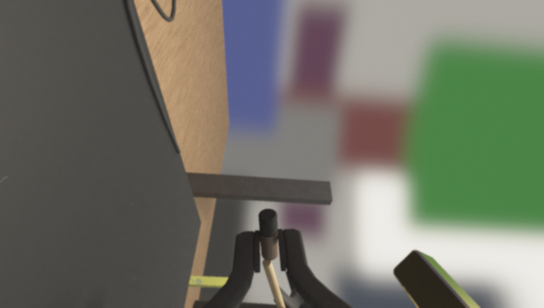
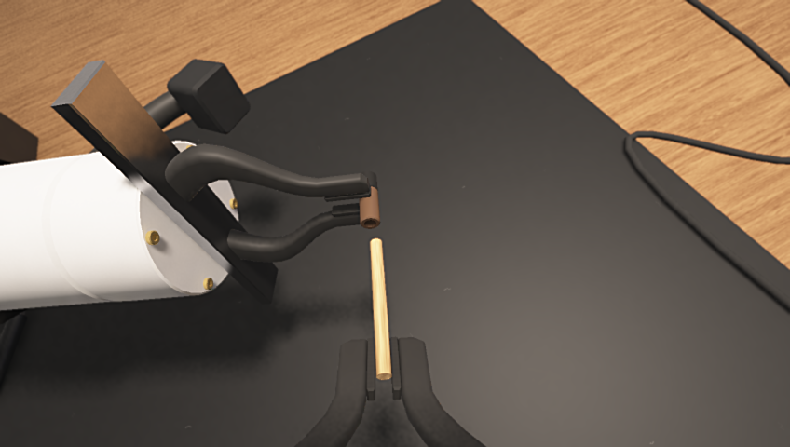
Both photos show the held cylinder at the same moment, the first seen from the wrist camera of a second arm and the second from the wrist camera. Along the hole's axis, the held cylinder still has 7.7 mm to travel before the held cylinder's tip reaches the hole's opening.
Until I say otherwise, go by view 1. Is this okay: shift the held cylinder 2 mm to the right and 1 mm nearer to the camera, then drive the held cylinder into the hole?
No. Tilt the held cylinder's back end 9 degrees to the left, pivoting on its tip. Then make that move, and guide it straight in.
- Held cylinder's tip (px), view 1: (266, 262)
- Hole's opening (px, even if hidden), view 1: (269, 253)
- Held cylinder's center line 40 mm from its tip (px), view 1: (280, 305)
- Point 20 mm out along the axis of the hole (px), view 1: (271, 280)
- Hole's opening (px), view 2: (370, 223)
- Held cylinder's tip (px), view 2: (376, 242)
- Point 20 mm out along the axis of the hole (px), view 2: (373, 271)
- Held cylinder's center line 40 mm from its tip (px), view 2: (382, 347)
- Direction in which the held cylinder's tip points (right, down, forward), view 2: [-0.08, -0.70, 0.71]
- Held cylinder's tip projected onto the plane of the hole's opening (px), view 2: (374, 225)
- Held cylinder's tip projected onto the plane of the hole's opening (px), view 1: (266, 251)
